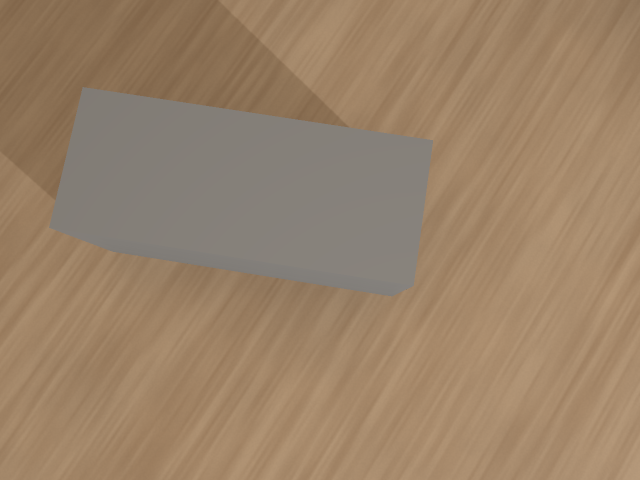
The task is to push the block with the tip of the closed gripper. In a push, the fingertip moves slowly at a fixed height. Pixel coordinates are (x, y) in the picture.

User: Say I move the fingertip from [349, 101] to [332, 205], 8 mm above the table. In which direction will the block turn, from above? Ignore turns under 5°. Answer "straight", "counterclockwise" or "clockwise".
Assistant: clockwise
